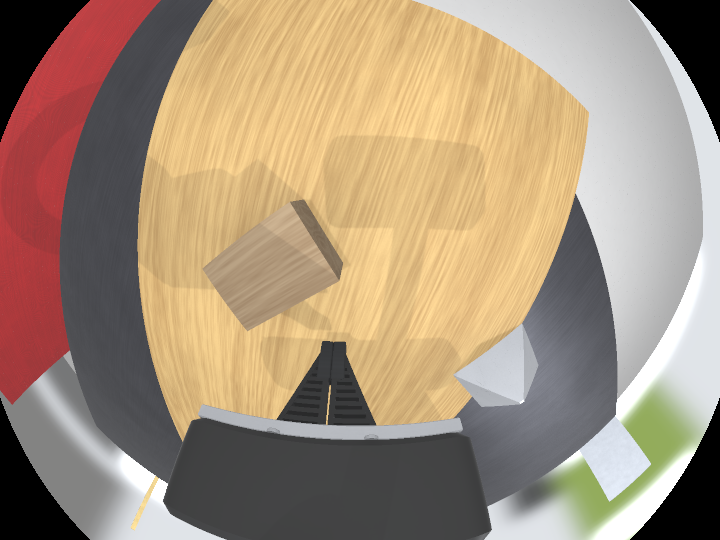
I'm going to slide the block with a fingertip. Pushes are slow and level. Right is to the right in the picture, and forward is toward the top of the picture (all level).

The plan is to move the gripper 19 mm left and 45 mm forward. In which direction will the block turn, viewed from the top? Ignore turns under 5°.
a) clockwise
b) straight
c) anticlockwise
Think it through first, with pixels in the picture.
The push goes from (334, 345) to (289, 263).
In the picture, it goes mostly up.
The center of mass is at (272, 265).
The push's line passes right of the center of mass.
Pushing up, right of the center of mass, turns it counterclockwise.
Answer: c

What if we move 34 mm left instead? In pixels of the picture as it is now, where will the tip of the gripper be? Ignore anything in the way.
(273, 342)

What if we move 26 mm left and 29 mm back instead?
(294, 381)
